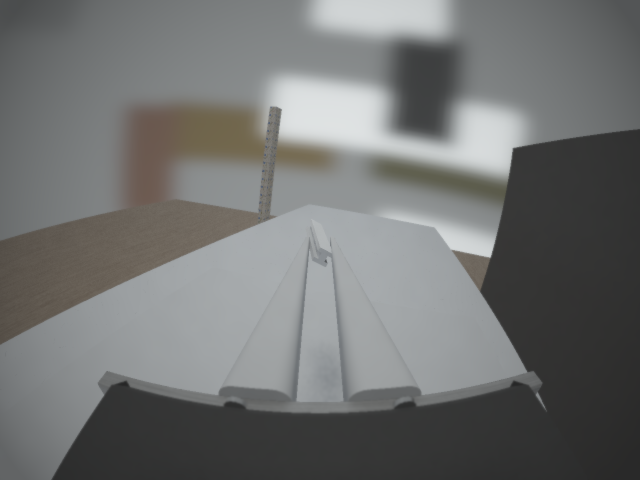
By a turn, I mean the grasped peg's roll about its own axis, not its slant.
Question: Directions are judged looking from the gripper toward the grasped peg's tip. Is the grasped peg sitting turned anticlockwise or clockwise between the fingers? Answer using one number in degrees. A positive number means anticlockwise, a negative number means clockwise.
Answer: -31
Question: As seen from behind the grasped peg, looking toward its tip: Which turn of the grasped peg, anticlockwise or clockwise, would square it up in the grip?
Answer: anticlockwise
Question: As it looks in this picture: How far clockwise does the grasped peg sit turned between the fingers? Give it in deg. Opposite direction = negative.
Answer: 31
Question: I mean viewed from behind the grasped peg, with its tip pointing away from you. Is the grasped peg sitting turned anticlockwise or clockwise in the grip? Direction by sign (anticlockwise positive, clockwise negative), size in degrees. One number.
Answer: -31
